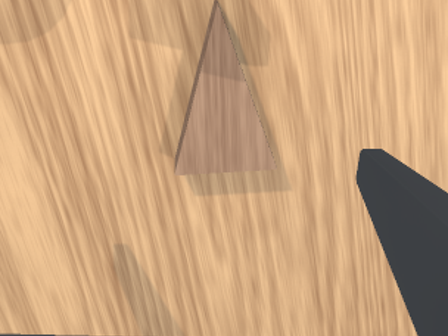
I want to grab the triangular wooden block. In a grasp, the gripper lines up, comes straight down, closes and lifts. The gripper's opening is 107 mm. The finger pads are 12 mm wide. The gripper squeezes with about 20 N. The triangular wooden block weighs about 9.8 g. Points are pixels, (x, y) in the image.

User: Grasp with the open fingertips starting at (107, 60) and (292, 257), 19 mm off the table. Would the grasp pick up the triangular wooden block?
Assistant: No
